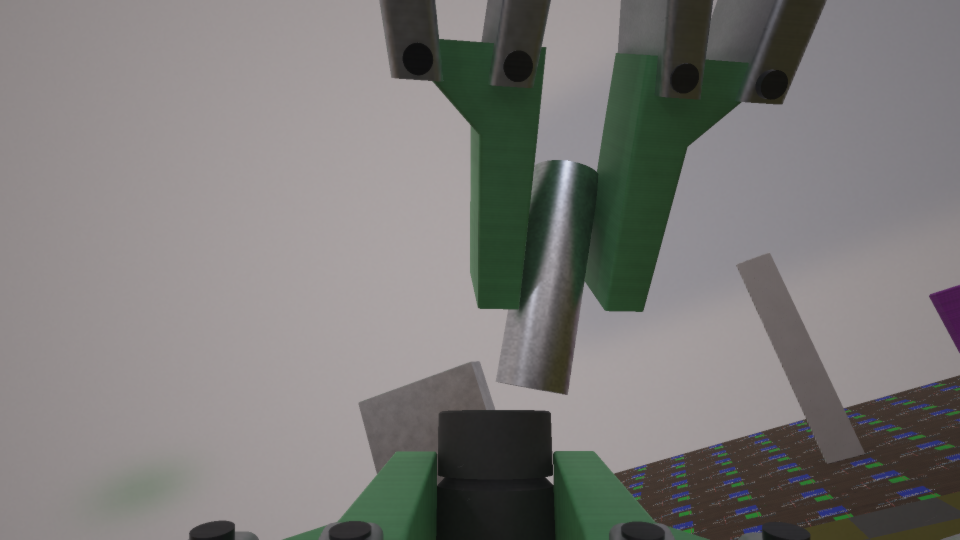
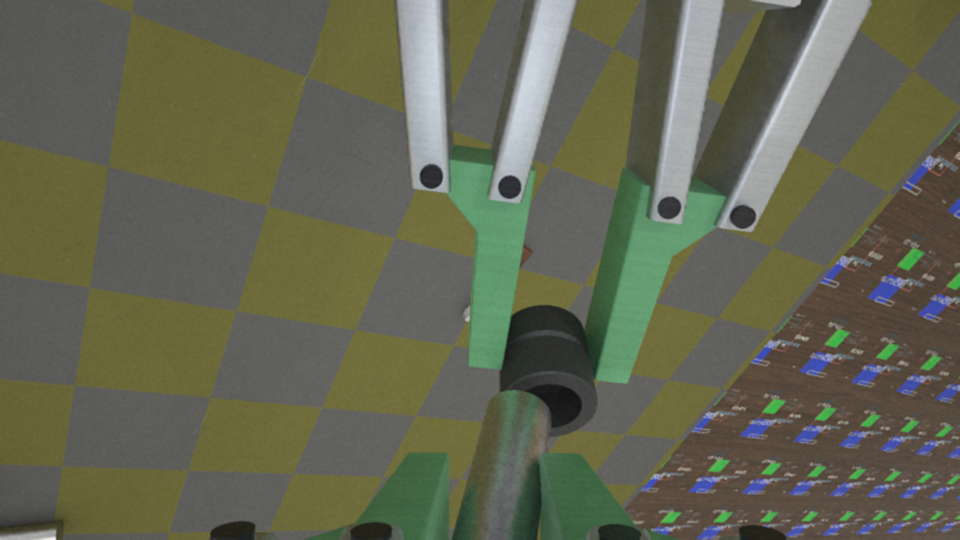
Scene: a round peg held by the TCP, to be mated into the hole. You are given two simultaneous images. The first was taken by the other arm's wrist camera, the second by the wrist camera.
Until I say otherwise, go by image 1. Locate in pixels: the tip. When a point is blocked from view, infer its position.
(531, 388)
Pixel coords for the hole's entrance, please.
(494, 411)
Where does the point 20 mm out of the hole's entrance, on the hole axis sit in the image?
(493, 309)
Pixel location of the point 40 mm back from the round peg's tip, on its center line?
(562, 192)
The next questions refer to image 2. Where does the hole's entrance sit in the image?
(548, 407)
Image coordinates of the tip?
(518, 415)
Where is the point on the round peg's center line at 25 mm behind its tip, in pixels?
(498, 519)
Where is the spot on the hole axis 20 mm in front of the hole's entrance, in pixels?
(557, 489)
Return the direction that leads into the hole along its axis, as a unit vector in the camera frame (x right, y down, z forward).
[0.02, -0.58, 0.81]
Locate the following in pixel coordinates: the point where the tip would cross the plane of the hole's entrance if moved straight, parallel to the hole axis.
(517, 399)
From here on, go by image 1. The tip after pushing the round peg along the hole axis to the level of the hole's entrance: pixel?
(531, 411)
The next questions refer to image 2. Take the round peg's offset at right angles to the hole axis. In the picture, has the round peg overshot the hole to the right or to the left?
It has overshot to the left.
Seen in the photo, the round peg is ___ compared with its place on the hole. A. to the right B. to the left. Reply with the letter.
B
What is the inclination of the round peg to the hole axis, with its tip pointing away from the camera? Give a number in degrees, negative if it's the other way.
+6
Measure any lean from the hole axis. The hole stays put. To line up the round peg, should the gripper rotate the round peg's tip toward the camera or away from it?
Rotate the tip 6° toward the camera.
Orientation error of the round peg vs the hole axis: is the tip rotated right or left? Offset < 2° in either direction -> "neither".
right
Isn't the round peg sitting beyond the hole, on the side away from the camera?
No
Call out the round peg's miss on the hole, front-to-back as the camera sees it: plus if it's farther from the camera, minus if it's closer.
-2.8 mm
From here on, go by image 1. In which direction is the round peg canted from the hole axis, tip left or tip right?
left
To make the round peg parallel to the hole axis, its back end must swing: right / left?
left
